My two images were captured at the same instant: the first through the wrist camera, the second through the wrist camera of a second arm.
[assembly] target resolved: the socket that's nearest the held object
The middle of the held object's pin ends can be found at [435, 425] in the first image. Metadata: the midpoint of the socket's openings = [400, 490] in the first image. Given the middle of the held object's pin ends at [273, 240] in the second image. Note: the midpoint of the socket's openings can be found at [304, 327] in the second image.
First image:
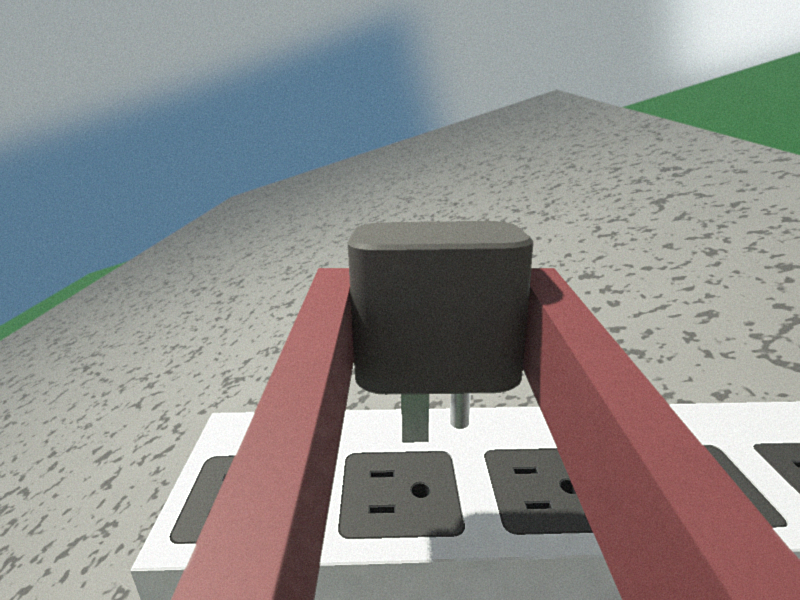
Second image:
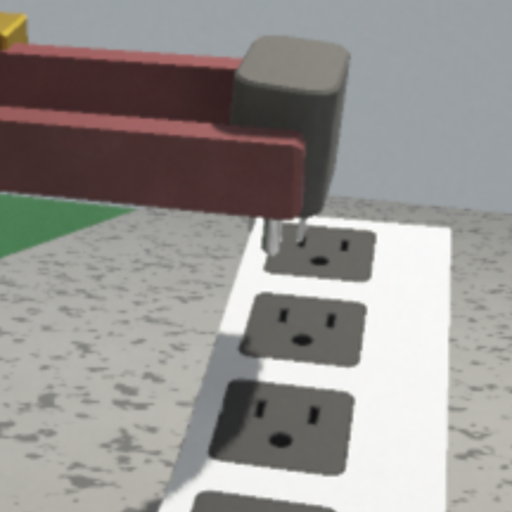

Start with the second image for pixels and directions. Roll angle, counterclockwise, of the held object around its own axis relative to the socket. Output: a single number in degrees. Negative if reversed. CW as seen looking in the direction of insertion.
-2
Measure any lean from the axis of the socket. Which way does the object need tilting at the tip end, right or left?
Right
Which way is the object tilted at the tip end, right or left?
Left
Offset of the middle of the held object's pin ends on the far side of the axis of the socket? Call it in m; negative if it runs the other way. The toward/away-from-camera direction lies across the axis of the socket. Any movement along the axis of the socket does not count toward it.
-0.0075
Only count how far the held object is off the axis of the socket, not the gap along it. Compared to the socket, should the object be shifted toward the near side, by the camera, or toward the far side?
Toward the far side, 7.5 mm.
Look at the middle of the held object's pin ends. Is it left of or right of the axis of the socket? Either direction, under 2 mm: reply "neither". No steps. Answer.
left
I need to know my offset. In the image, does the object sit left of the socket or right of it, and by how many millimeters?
Left of it, 8.6 mm
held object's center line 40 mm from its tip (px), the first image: [437, 267]
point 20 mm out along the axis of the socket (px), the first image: [400, 435]
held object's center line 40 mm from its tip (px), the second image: [290, 92]
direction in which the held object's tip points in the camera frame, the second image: [-0.05, 0.92, 0.39]
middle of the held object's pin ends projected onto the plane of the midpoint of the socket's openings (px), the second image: [271, 341]
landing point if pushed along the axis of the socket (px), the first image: [431, 512]
